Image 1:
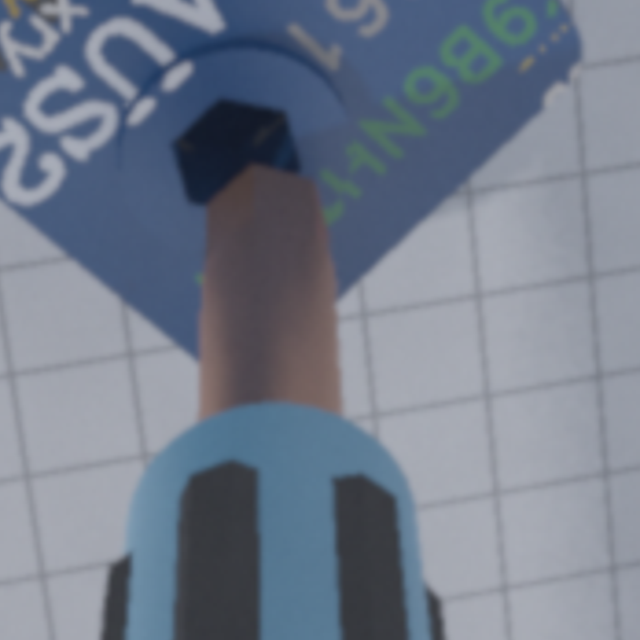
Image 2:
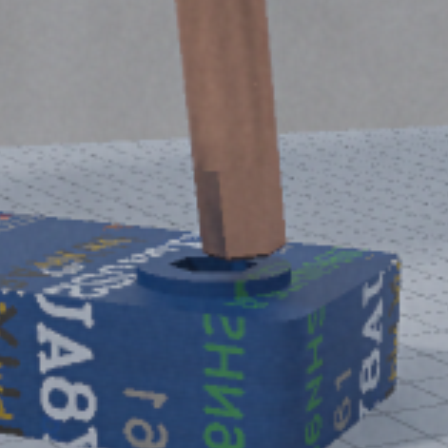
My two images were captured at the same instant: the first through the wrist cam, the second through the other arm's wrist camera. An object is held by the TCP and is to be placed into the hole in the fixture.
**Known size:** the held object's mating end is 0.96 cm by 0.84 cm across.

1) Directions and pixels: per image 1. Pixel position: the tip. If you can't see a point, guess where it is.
(268, 216)
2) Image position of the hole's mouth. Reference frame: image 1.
(236, 157)
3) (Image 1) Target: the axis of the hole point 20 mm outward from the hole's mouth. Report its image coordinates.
(265, 288)
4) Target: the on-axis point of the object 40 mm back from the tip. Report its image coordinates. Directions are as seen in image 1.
(272, 522)
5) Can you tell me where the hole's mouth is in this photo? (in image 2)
(213, 264)
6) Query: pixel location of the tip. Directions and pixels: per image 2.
(244, 252)
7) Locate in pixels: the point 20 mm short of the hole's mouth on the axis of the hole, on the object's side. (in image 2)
(213, 83)
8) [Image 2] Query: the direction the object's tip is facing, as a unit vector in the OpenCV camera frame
[0.07, 0.90, 0.43]
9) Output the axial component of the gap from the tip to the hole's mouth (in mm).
2.1 mm
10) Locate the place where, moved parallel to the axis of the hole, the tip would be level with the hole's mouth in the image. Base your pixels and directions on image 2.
(244, 270)
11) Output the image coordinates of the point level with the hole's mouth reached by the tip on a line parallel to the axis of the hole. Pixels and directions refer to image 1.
(265, 203)
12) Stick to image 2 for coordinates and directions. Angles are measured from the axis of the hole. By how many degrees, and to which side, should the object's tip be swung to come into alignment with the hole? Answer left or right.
5.8 degrees, left
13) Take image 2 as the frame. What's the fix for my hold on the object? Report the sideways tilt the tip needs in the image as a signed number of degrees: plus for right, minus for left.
-5.8°
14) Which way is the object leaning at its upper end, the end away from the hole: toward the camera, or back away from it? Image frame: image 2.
Toward the camera
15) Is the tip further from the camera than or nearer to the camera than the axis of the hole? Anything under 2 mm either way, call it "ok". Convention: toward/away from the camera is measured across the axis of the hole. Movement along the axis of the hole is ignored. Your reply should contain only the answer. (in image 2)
nearer
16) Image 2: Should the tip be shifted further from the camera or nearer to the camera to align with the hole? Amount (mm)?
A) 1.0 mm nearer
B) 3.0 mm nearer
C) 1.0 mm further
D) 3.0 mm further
D
